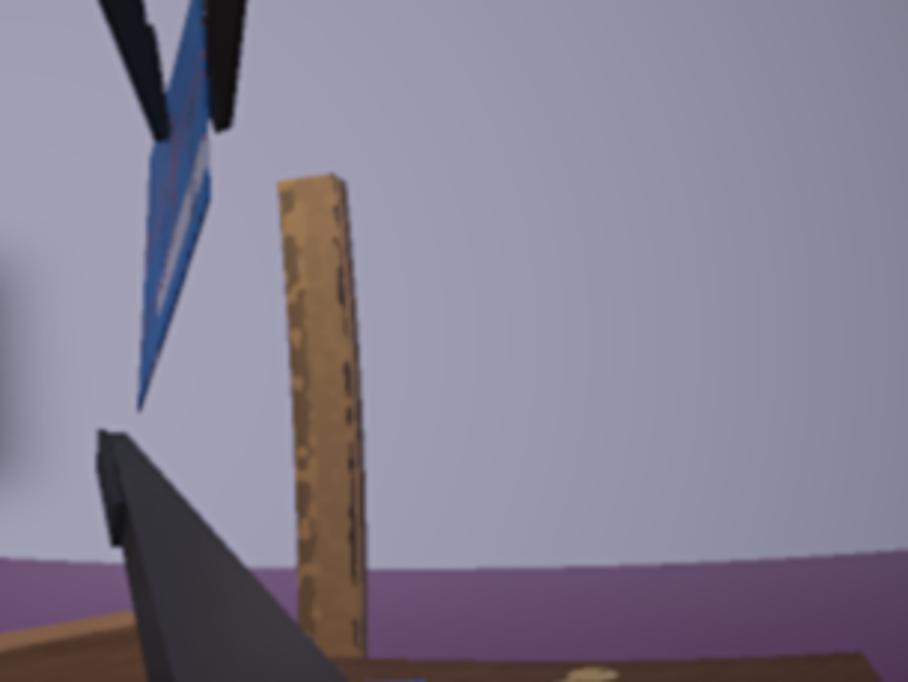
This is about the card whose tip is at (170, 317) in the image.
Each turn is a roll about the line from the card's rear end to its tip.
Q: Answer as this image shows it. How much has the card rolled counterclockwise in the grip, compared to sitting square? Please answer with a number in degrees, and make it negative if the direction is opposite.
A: -19
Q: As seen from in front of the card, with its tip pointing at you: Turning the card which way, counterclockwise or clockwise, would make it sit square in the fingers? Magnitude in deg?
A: counterclockwise, 19 degrees
